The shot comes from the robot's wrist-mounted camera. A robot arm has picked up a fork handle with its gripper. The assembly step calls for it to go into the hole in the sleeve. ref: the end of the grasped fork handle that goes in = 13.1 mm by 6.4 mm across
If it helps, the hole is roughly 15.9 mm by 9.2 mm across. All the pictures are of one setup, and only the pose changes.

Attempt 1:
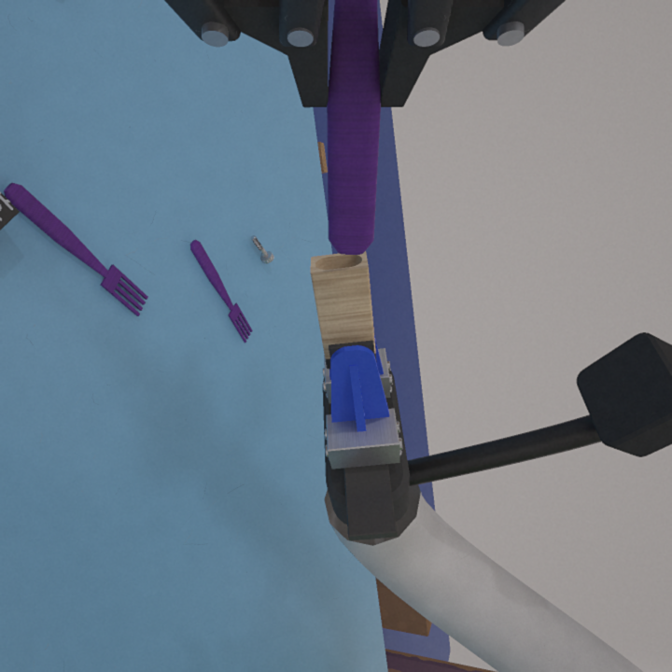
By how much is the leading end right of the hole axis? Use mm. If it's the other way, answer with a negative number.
4

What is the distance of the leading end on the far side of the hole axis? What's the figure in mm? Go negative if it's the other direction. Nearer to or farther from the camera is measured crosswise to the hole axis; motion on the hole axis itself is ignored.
-16

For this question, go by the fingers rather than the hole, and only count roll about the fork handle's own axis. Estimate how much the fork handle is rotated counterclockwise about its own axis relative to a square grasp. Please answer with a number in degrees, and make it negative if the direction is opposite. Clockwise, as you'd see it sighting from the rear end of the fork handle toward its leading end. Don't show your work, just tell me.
-3.3

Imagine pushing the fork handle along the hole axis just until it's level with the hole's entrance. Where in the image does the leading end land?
(354, 284)

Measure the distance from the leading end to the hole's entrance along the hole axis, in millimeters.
11

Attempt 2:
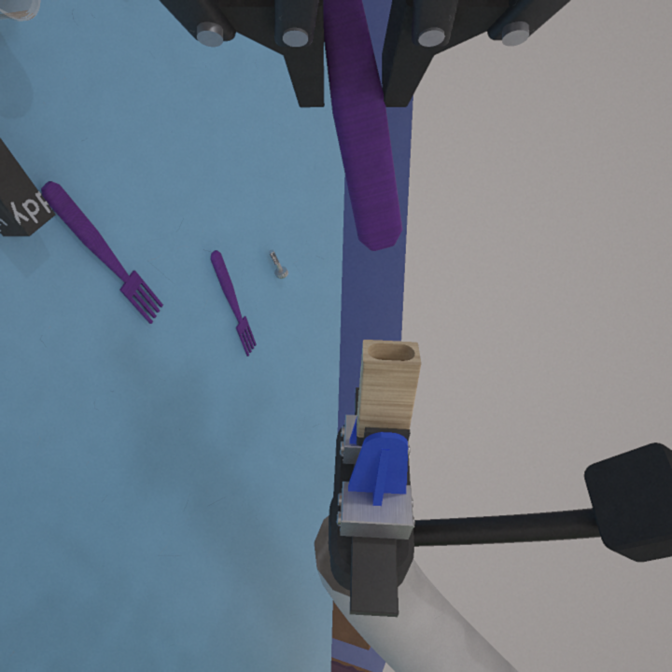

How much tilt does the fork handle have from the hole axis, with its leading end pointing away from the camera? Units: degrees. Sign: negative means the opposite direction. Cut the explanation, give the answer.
4.8

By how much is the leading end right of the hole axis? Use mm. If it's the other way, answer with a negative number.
-6

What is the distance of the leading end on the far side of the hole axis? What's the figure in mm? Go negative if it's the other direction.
3

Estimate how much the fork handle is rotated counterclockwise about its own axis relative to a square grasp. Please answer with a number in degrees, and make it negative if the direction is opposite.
7.3

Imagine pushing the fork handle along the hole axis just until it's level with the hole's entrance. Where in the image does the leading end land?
(373, 344)

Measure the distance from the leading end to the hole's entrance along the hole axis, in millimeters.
37

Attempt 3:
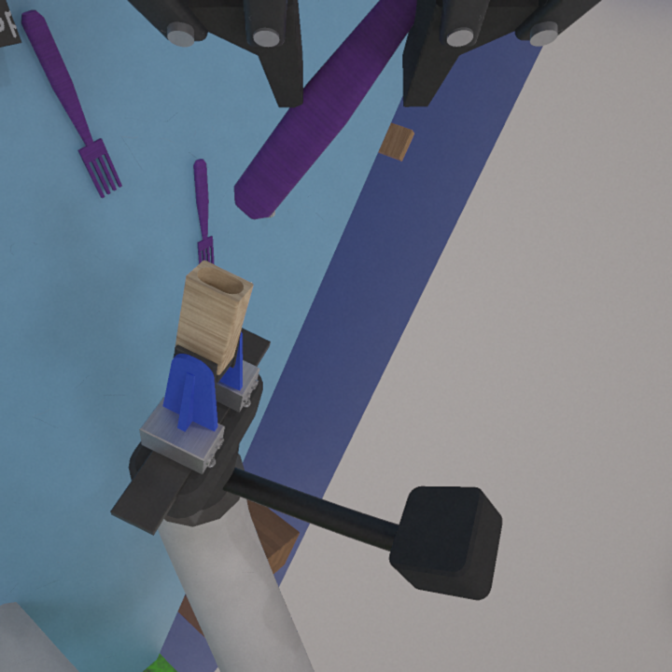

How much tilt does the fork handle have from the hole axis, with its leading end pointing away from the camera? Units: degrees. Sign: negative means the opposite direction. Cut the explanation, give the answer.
7.2

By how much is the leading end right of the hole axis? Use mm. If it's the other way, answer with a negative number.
3

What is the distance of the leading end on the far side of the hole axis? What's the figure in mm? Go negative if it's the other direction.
0

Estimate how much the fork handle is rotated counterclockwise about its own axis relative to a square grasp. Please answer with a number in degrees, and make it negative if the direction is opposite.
-21.1

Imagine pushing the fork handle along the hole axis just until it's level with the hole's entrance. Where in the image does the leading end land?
(228, 281)

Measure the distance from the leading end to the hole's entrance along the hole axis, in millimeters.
27

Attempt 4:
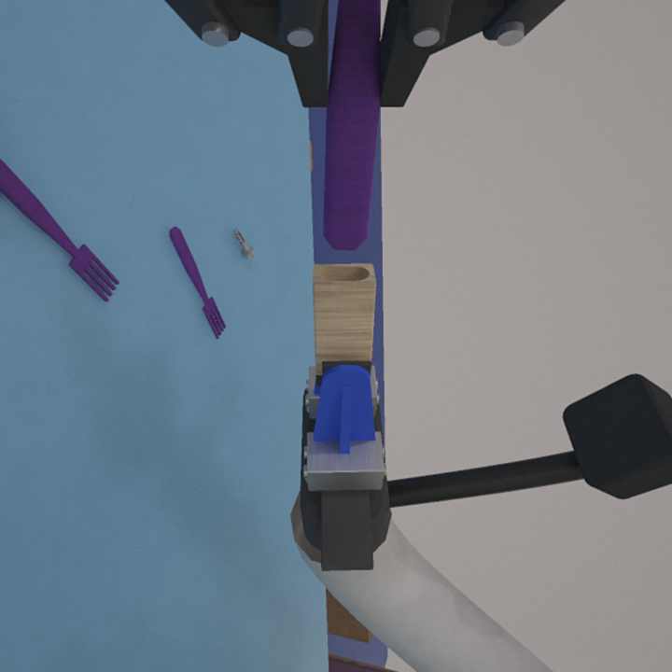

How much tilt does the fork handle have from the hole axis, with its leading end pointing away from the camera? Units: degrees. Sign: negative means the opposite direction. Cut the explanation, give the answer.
4.5

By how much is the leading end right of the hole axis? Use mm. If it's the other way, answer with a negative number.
0

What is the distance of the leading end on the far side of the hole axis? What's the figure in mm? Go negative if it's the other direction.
1

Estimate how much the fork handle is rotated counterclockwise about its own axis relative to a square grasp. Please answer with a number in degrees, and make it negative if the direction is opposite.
-0.1

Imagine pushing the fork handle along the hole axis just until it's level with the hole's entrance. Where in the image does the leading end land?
(344, 271)

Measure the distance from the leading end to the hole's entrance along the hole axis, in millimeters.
8

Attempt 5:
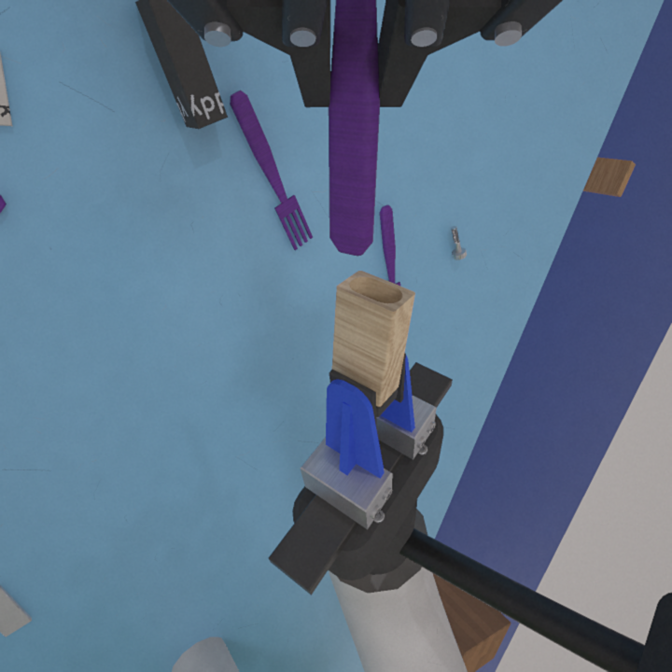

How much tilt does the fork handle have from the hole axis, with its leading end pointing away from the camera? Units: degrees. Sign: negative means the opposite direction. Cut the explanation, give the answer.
-1.6

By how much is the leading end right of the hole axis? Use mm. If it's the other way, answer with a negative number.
-8

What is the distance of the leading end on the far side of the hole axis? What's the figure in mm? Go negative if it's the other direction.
12

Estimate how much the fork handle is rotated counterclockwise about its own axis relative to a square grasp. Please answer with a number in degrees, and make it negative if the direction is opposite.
-26.4

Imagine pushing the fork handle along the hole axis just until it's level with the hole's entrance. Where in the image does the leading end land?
(349, 265)

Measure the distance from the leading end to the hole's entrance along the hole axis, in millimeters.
5
